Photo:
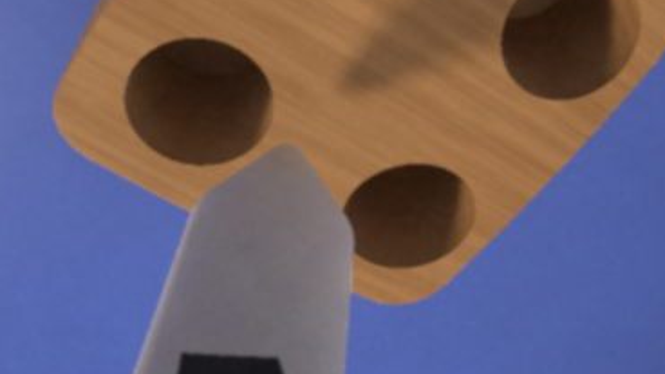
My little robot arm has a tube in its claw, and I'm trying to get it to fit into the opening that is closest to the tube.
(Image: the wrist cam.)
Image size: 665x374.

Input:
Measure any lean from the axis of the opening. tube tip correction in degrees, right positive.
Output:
-7
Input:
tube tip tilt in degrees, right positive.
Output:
7
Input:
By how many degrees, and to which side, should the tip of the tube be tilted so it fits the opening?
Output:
7° to the left
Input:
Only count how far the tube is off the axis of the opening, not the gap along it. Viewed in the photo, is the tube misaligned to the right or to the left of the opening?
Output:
Right
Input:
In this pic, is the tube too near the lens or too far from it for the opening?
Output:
Too far
